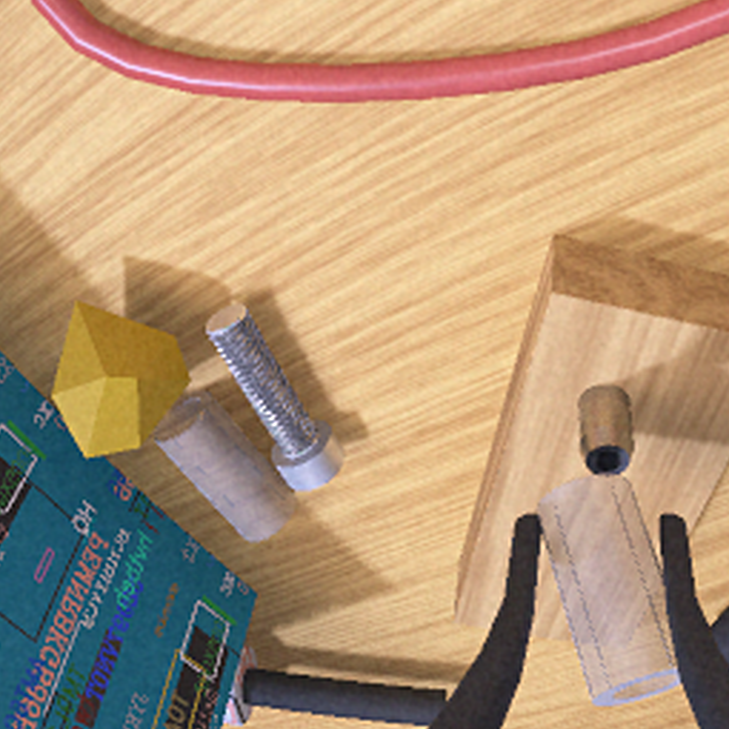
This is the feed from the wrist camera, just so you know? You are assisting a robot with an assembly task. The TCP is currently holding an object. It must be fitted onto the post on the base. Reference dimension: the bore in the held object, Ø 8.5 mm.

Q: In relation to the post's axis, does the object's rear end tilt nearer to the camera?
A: no
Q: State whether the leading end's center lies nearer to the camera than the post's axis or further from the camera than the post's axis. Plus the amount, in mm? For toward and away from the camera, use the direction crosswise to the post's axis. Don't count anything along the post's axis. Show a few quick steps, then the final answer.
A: Leading end at (583, 497), post at (607, 461)
Gap along the axis ≈ 5.3 mm
Pushed straight on, it lands at (582, 470)
Its miss has a component of 8.8 px further from the camera
Scale that way ≈ 4.98 px/mm
Offset = 8.8 / 4.98 = 1.8 mm
Final answer: 1.8 mm further
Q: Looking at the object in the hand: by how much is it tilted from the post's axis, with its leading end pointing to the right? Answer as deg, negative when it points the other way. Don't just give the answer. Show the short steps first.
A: Leading end at (583, 497)
20 mm back along its center line: (626, 630)
If it were straight, that would be at (586, 615)
The difference has a component of 39.0 px to the right
At about 7.97 px/mm, that's 39.0 / 7.97 = 4.9 mm
Its rear end leans asin(4.9 / 20) = 14° that way, so its leading end points to the left
Final answer: -14
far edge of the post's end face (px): (608, 476)
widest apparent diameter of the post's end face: 45 px
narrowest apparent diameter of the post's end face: 32 px
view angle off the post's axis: 44°
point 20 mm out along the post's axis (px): (613, 572)
